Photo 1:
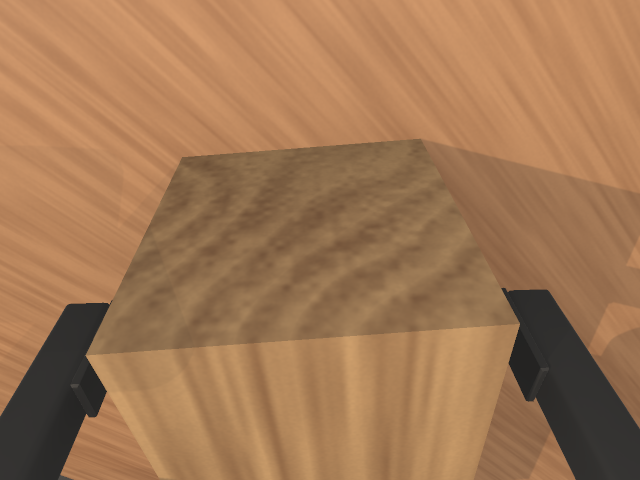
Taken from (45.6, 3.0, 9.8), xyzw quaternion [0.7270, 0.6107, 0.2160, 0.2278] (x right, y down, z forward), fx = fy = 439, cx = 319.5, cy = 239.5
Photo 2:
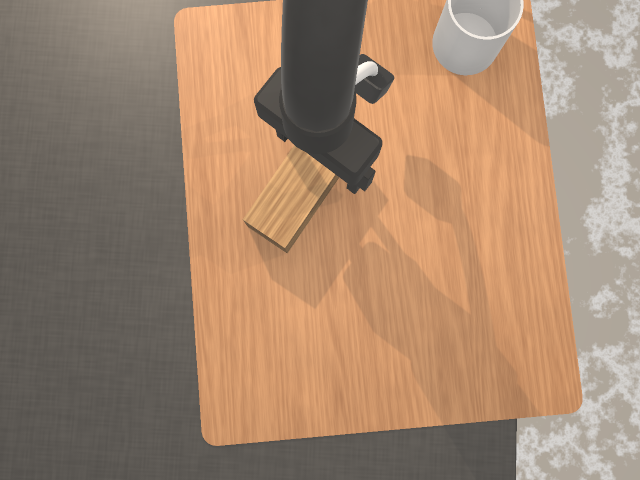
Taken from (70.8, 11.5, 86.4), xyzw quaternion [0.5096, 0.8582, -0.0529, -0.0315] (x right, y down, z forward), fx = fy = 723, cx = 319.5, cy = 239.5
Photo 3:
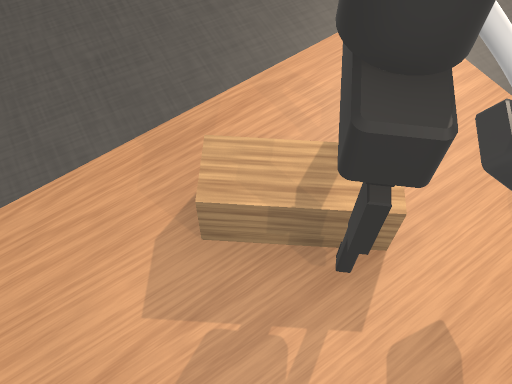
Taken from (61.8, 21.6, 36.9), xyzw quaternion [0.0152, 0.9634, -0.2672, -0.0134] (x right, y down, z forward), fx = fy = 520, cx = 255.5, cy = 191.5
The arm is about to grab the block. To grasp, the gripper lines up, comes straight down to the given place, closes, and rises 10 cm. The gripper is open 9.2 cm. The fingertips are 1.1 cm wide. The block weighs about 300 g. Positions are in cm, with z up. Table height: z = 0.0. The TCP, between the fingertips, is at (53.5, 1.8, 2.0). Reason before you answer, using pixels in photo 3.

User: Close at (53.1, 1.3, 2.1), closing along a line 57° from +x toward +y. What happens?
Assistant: Open fingertips: (322, 242) and (373, 155)
Their height above the table: 2.1 cm
Way in: clear.
The fingers overlap it by 3.8 cm from their tips.
Width at the pads: 7.2 cm
Once gripped, the pads press on it about 25° from head-on.
Weight: about 300 g
Center of mass: (297, 194), 3.8 cm horizontally from the middle of where it's gripped
That's more twist than the pads can resist.
Answer: It swings in the fingers, since they grip too far from its center of mass.
